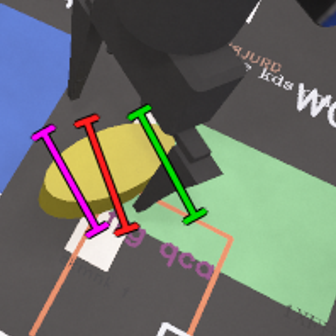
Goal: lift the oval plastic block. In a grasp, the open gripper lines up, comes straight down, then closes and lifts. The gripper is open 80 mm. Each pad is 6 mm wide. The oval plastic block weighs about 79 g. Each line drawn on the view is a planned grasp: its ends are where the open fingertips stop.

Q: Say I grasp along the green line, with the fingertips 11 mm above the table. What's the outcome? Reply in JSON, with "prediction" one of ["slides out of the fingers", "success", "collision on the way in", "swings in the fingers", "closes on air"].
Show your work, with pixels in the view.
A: Open fingertips: [139, 112] and [194, 216]
Way in: clear.
The fingers overlap it by 18 mm from their tips.
They meet a corner or a slope.
That's too steep for friction to hold.
Answer: {"prediction": "slides out of the fingers"}
